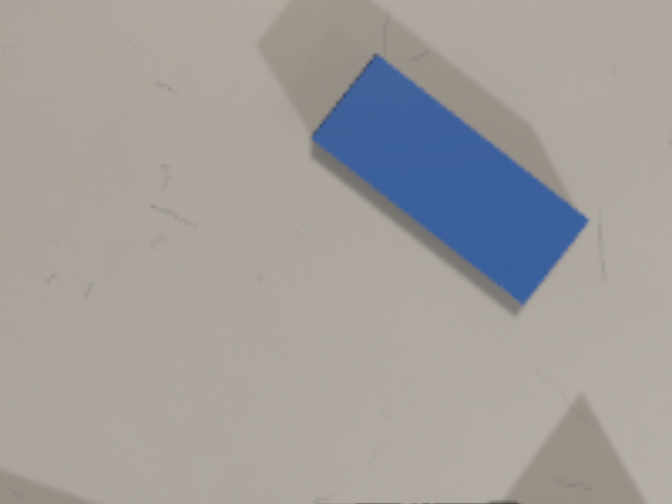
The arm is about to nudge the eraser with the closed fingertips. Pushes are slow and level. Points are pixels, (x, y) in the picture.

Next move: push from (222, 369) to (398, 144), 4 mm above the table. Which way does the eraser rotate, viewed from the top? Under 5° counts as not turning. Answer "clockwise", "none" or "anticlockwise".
clockwise
